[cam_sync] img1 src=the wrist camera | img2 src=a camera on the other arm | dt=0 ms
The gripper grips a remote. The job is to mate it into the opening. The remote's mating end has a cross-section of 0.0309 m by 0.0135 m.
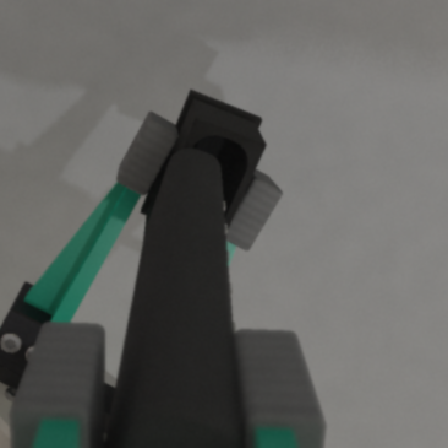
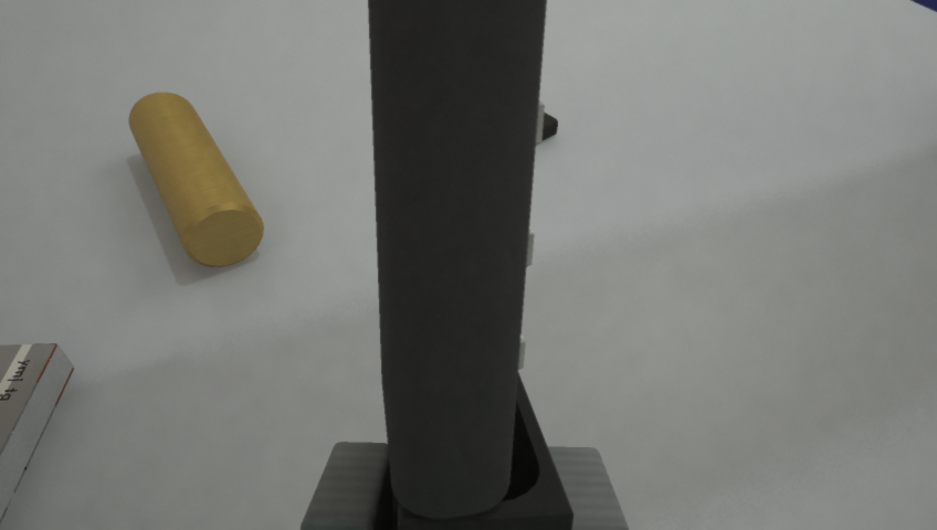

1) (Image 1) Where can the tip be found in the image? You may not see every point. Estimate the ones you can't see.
[182, 204]

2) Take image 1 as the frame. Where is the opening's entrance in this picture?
[203, 196]

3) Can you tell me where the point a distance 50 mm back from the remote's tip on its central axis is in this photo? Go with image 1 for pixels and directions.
[173, 313]

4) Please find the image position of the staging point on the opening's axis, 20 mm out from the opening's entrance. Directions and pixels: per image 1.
[206, 226]

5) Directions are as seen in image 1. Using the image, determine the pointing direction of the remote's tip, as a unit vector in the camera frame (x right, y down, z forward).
[0.06, -0.32, 0.94]

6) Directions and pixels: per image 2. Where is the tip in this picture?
[438, 428]

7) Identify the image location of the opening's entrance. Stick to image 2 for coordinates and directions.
[468, 417]

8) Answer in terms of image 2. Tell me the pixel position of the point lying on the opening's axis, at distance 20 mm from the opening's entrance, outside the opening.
[473, 282]

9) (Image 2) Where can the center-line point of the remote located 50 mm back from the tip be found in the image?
[443, 8]

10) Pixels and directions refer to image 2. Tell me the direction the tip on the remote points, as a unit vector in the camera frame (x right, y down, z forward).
[-0.03, 0.91, 0.41]

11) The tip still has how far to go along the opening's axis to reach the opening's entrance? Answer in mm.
1 mm

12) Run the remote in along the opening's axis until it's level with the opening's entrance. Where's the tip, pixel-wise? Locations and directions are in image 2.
[438, 435]

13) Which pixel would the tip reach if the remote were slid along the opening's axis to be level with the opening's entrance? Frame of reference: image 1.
[181, 202]

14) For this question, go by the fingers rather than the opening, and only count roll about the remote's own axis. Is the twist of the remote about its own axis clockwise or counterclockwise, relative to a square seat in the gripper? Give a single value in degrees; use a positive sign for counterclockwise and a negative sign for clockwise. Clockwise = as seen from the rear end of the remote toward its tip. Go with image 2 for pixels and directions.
-16

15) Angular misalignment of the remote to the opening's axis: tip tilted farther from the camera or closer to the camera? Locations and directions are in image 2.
Farther

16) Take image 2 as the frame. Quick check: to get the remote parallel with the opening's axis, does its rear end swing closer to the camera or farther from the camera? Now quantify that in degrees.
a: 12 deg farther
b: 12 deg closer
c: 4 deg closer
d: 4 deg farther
d

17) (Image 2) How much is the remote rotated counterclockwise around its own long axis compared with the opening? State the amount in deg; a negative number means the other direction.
4

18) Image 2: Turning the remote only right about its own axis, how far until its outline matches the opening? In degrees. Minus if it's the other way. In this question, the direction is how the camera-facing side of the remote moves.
-4

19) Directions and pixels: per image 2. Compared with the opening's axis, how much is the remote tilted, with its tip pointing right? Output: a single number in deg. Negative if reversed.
0

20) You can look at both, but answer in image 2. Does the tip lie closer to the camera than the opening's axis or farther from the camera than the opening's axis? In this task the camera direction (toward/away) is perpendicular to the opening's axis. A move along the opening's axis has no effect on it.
Closer

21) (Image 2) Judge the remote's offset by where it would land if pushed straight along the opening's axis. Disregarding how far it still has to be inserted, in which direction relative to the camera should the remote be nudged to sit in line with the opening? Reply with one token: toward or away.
away

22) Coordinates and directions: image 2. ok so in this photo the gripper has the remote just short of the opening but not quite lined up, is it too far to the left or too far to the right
too far to the left

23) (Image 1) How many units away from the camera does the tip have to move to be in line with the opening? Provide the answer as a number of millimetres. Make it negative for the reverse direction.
-1

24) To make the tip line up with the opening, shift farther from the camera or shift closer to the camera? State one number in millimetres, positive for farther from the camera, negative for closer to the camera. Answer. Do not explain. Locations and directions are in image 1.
-1
